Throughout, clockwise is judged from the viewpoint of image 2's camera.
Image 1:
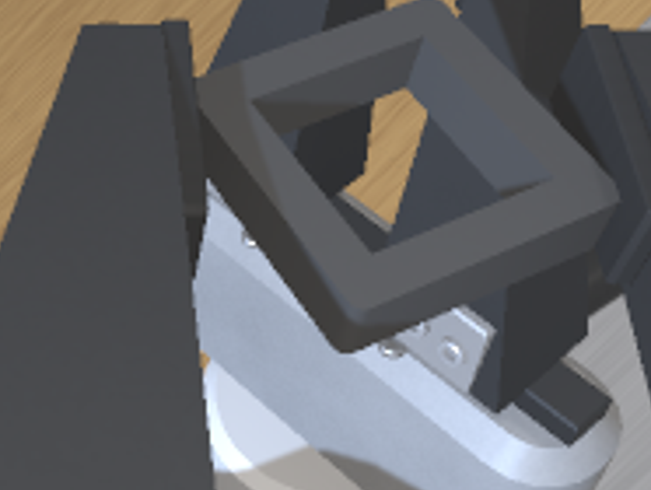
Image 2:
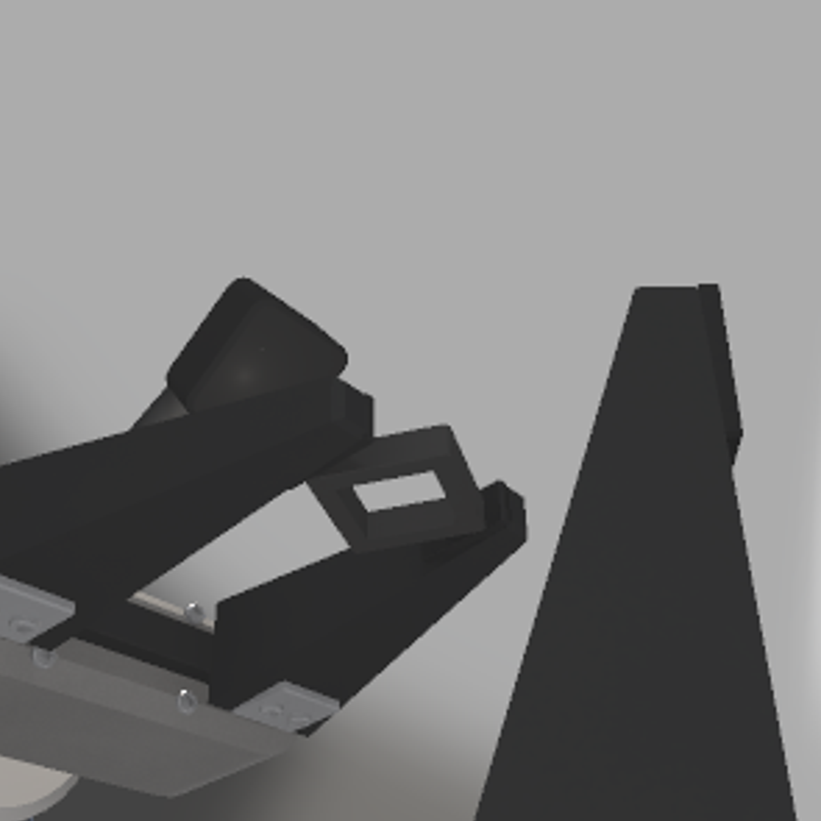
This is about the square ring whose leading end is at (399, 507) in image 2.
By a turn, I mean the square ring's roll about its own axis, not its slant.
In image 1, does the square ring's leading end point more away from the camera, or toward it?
away
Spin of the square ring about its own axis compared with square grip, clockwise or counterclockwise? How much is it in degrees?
clockwise, 26 degrees
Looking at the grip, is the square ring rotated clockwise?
yes
